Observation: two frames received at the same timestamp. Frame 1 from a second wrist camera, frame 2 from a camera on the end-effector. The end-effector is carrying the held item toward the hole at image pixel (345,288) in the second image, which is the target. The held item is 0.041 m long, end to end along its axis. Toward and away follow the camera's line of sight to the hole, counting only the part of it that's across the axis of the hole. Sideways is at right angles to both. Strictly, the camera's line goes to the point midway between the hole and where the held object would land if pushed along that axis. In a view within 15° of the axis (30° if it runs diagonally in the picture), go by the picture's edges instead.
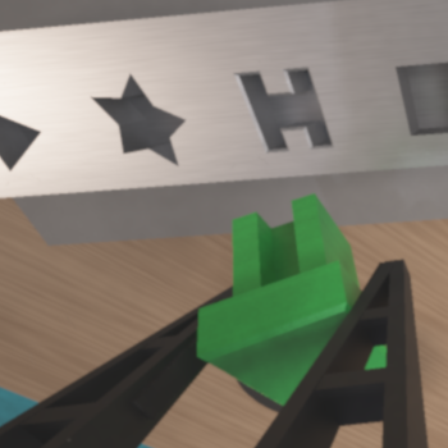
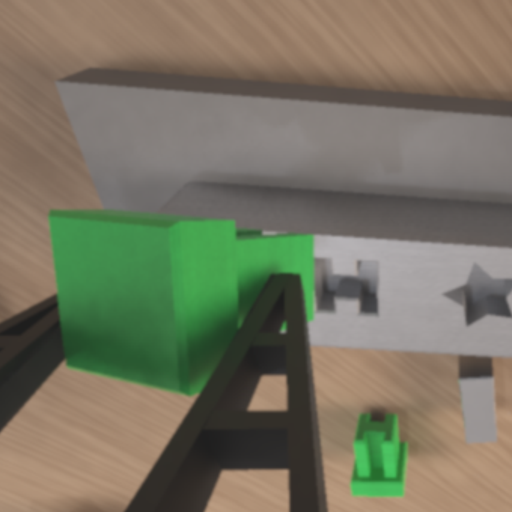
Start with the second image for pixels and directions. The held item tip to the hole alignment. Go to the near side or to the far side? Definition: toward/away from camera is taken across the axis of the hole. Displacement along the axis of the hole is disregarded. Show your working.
The second image: tip at [280, 273], hole at [345, 288]
The first image: tip at [296, 230], hole at [286, 112]
Let g be the gap along the axis, d the offset away from the second image's camera, and s the offset to the right in the second image
s ≈ -16.8 mm
In the second image it looks 1.0 mm out along the axis: 0.6 g + 0.8 d + 0.07 s = 1.0
In the first image it looks 11.8 mm out along the axis: 0.5 g - 0.47 d + 0.73 s = 11.8
Solving: g = 29.7 mm, d = -19.6 mm
Answer: Far side
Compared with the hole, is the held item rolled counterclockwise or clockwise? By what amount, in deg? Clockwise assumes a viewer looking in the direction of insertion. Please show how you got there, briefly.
Across its tip, its midline runs from [280, 235] to [281, 309]
Matched to the hole, that would run from [283, 236] to [278, 308]
So it's rolled about 5° counterclockwise
Answer: Counterclockwise, 5°
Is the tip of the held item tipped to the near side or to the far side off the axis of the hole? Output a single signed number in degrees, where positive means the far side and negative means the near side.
15
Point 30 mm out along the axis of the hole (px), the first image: [220, 133]
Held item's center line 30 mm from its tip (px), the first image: [307, 322]
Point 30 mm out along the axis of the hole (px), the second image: [325, 352]
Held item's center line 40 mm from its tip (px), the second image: [119, 301]
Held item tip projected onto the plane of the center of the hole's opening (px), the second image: [310, 214]
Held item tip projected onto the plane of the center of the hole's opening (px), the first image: [341, 193]
